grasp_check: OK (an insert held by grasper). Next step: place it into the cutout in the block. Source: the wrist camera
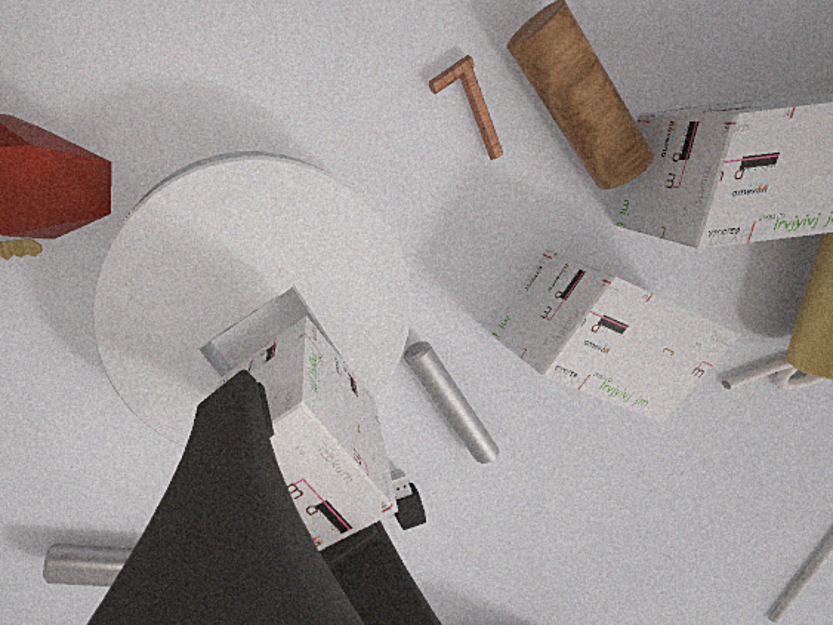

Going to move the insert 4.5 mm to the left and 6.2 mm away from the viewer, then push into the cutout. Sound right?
Not yet. That move goes the wrong way. Tilt the insert's tail end 10° to the right and 3° away from the viewer, pivoting on its tip. Turn it 6° clockwise, as seen from its tail end. Move the insert 4.5 mm to the left and 6.2 mm toward the viewer. Then push it straight in.
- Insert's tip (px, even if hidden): (296, 388)
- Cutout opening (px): (275, 361)
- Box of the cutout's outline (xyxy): [198, 287, 348, 426]
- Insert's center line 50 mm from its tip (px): (289, 471)
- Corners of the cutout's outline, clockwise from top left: (198, 350), (292, 287), (348, 372), (259, 426)
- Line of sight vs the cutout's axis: 26°
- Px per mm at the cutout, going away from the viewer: 2.4
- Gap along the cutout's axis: 13.3 mm
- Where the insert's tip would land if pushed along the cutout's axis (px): (290, 372)
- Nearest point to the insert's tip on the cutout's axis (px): (279, 377)
